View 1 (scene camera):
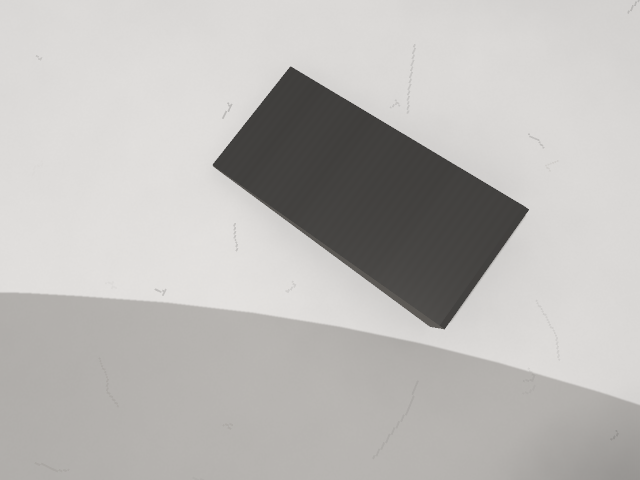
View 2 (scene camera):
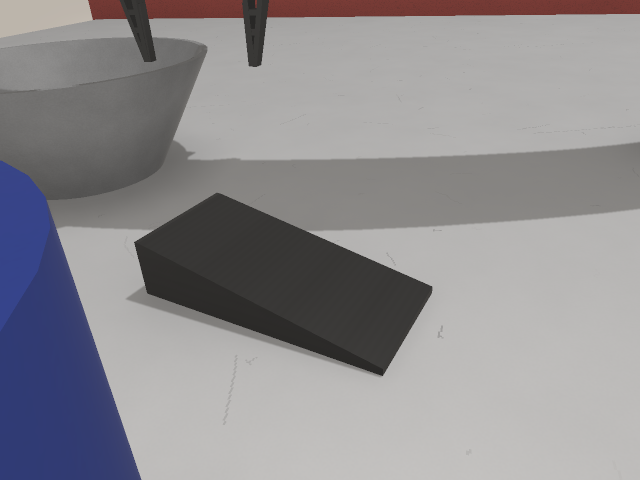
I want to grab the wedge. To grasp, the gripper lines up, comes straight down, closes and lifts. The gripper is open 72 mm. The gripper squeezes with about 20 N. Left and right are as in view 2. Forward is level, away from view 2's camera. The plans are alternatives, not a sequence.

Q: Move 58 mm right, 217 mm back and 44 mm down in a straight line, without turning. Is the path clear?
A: No.

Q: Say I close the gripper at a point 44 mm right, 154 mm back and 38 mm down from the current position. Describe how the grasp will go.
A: It slips out of the fingers as they lift.

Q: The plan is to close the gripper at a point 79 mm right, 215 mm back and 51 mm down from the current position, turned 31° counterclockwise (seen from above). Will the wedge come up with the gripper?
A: No

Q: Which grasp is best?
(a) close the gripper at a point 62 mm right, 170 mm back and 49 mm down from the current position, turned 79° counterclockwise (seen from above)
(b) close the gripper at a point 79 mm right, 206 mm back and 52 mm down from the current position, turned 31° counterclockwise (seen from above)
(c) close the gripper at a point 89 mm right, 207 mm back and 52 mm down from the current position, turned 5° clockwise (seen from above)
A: (a)

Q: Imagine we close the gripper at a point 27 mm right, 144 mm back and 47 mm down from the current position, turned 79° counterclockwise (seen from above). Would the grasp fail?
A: No

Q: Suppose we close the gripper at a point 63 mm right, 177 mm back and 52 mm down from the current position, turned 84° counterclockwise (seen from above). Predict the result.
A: It's held firmly, and lifts cleanly.

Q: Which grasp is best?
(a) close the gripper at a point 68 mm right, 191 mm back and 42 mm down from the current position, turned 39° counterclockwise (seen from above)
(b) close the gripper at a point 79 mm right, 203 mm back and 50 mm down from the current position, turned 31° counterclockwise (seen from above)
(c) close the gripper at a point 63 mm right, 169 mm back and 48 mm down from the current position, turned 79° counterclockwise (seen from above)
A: (c)

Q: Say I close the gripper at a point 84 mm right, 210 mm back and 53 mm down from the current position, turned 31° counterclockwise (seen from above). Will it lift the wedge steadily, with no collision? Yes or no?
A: No

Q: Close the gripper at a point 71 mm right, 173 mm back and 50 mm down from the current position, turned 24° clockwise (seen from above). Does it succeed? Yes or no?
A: No
